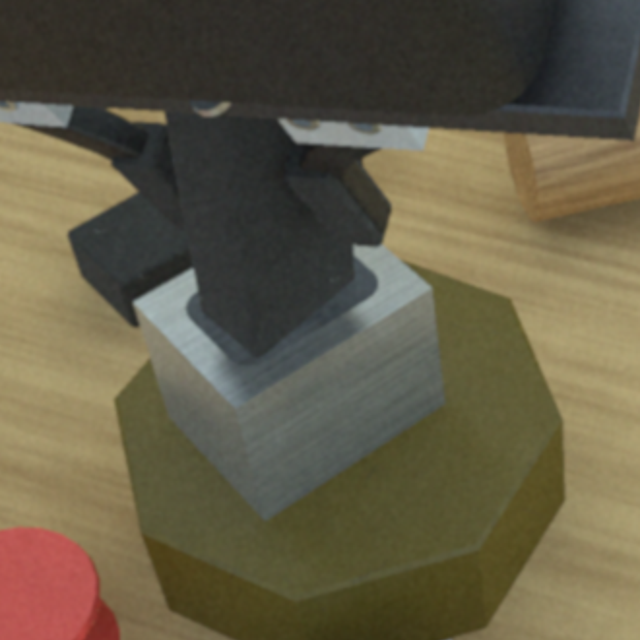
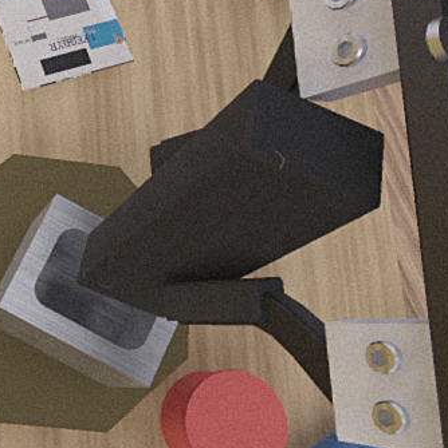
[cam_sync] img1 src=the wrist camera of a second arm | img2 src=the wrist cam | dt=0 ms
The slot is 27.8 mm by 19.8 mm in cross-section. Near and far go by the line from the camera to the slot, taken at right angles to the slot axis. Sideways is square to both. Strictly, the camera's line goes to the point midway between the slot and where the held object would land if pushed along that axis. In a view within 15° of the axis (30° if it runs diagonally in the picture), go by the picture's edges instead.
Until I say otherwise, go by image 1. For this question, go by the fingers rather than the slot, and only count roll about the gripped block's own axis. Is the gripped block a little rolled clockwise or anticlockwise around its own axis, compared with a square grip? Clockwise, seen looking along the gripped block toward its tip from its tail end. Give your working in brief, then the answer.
Across its tip, its midline runs from [231, 333] to [324, 257]
Square in the fingers, that would run from [257, 346] to [299, 245]
So it's rolled about 27° clockwise
=> Clockwise

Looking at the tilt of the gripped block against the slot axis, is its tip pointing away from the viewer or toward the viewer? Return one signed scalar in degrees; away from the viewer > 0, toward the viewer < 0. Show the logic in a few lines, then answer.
Tip at [278, 295]
30 mm back along its center line: [265, 177]
If it were straight, that would be at [247, 149]
The difference has a component of 27.9 px toward the viewer
At about 4.71 px/mm, that's 27.9 / 4.71 = 5.9 mm
Its tail end leans asin(5.9 / 30) = 11° that way, so its tip points away from the viewer
=> 11

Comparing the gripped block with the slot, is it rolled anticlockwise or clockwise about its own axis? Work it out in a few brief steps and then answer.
Across its tip, its midline runs from [231, 333] to [324, 257]
Matched to the slot, that would run from [225, 327] to [330, 263]
So it's rolled about 8° anticlockwise
=> Anticlockwise

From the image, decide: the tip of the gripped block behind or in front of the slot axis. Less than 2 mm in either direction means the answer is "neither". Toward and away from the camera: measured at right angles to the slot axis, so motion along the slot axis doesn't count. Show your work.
Image 1: tip at [278, 295], slot at [282, 295]
Image 2: tip at [125, 275], slot at [101, 288]
Let g be the gap along the axis, d the offset away from image 1's camera, and s the offset to the right in image 1
s ≈ -0.5 mm
In image 1 it looks 0.1 mm out along the axis: 0.7 g + 0.71 d = 0.1
In image 2 it looks 5.8 mm out along the axis: 0.33 g - 0.92 d - 0.19 s = 5.8
Solving: g = 4.7 mm, d = -4.5 mm
=> In front

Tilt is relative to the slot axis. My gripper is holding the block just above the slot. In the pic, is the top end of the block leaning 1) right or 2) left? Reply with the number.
1

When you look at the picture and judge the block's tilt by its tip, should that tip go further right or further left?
The tip should go further right.
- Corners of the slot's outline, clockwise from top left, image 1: [175, 303], [317, 222], [389, 286], [244, 374]
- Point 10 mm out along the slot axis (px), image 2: [116, 281]
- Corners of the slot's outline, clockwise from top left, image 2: [66, 221], [174, 279], [138, 357], [27, 297]
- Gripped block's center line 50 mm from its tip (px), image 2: [274, 171]
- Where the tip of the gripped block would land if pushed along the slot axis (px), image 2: [118, 278]
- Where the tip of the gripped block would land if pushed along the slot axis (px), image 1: [283, 315]
